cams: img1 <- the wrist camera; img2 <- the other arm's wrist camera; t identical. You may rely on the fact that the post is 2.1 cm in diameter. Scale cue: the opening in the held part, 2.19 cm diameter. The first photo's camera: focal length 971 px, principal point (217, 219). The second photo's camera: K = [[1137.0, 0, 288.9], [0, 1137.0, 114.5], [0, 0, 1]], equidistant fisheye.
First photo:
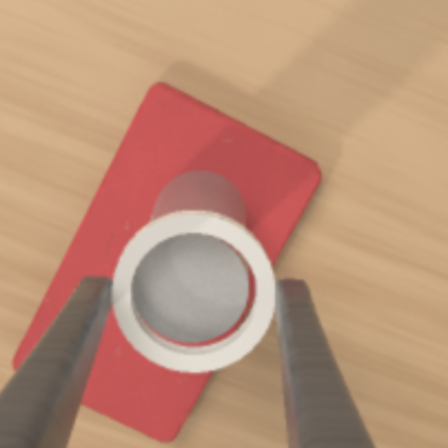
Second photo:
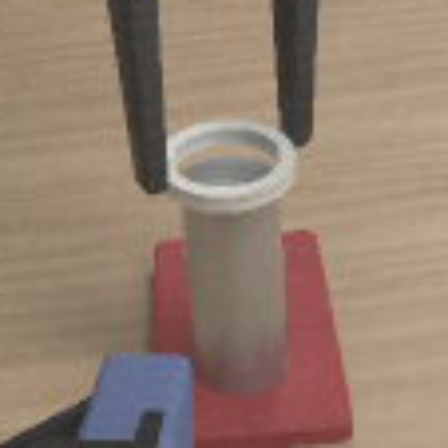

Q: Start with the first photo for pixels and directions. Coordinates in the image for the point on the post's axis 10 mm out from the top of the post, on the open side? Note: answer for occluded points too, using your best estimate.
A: (186, 307)
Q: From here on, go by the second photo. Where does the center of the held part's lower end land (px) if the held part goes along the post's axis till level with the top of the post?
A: (227, 183)
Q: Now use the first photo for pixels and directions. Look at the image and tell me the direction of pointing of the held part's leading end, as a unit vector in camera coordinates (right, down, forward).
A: [-0.01, -0.21, 0.98]
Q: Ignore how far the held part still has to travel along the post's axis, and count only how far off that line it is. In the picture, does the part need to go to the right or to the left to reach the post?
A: It needs to go to the left.
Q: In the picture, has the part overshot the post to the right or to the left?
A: It has overshot to the right.
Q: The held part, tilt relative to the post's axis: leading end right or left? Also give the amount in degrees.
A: Left, 1°
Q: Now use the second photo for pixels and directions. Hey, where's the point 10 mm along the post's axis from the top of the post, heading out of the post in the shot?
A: (227, 137)
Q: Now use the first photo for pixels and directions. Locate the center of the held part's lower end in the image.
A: (194, 288)
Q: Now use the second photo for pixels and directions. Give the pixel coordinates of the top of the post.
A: (229, 180)
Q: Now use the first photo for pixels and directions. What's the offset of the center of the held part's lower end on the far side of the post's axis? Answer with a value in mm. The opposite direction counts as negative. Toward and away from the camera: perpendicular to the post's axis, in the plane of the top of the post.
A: -1
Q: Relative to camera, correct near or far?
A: Far
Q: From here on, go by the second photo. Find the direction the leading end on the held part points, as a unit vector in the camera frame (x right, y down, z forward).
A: [0.02, 0.86, 0.52]
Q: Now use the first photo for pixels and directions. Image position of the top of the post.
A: (189, 288)
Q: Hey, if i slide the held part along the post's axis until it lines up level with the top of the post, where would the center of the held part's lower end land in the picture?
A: (194, 283)
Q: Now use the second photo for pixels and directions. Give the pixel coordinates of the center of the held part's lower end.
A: (227, 173)
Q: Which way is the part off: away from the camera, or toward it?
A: toward
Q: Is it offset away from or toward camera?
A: Toward
